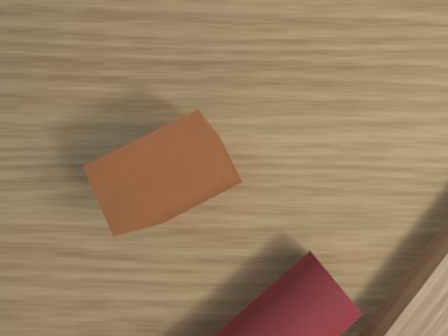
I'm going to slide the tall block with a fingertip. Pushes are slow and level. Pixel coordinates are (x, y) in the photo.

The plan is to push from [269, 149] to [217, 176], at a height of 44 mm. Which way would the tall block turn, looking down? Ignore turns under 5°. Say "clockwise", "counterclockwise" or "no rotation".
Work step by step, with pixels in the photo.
In the photo, it goes mostly left.
The center of mass is at [177, 175]. Projected to the push's height, it's at [171, 174].
The push's line passes below the center of mass.
Pushing left, below the center of mass, turns it clockwise.
Answer: clockwise
